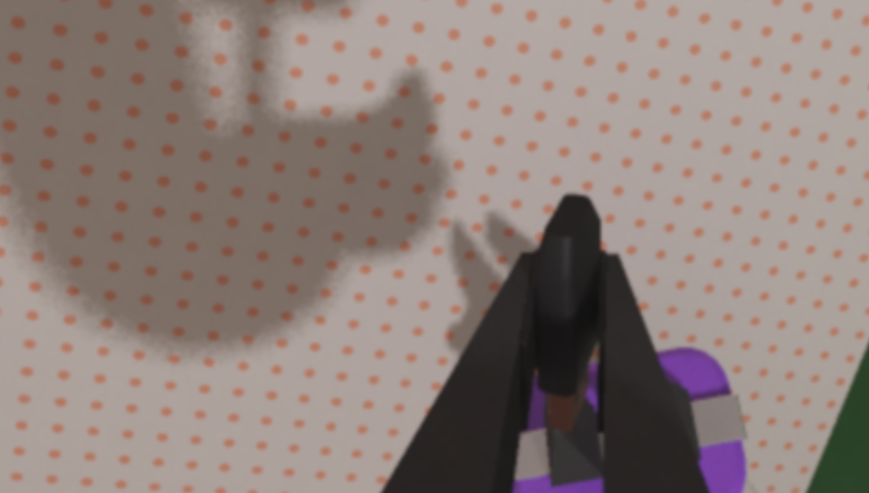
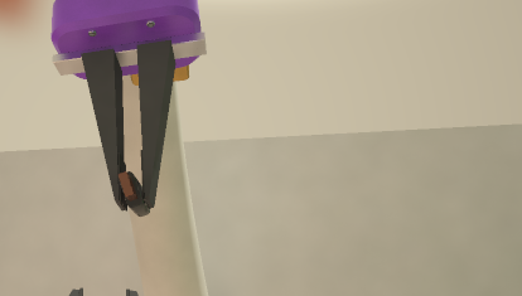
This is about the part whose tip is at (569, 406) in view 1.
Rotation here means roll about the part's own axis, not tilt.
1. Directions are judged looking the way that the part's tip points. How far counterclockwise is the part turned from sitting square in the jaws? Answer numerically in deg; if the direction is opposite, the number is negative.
-15
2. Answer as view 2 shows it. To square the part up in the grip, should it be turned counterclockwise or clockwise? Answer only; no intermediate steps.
clockwise
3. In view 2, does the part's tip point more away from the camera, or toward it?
toward
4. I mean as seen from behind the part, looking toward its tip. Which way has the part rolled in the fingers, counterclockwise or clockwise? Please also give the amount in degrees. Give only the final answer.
15 degrees clockwise
